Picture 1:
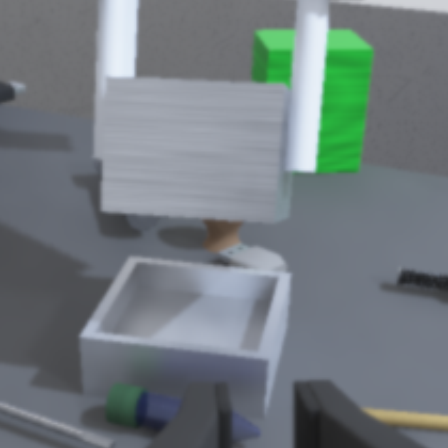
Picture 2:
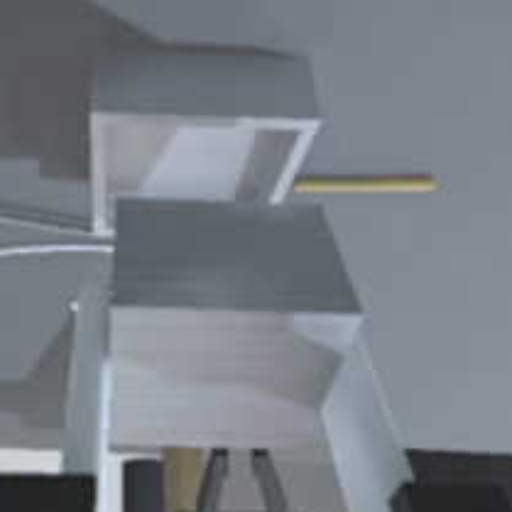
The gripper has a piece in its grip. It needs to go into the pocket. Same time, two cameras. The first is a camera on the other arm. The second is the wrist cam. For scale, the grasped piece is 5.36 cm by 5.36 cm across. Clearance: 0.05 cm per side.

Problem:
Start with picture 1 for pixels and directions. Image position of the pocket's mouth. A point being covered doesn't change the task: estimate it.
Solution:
(192, 302)

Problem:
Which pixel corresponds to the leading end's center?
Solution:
(201, 214)

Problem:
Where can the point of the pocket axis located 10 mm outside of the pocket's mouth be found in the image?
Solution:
(192, 277)

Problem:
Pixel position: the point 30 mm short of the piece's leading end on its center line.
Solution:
(207, 121)

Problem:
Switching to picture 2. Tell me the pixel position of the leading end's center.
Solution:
(205, 276)

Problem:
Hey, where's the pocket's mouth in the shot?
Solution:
(191, 186)

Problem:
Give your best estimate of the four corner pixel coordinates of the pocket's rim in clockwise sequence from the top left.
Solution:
(105, 123), (302, 129), (255, 232), (104, 229)

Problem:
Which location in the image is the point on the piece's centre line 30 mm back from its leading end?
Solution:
(215, 356)

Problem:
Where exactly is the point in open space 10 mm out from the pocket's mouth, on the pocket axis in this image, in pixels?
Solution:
(192, 212)

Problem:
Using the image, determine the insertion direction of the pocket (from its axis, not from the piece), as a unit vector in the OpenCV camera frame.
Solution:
[-0.01, -0.90, 0.43]

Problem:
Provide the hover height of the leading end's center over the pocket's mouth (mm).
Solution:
33 mm

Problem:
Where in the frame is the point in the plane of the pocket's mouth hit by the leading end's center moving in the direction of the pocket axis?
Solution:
(199, 184)

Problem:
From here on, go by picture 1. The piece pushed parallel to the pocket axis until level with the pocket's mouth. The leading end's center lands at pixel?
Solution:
(199, 302)

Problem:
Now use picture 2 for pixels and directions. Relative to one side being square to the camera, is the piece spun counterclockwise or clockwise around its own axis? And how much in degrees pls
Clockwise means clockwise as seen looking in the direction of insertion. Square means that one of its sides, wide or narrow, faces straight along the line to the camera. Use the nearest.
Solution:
clockwise, 13°

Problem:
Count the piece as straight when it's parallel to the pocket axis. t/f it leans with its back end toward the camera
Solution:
true

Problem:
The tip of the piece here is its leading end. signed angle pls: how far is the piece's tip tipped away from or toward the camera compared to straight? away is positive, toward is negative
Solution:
+20°

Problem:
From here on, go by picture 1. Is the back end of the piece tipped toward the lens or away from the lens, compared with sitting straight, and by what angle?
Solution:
Away from the lens, 20°
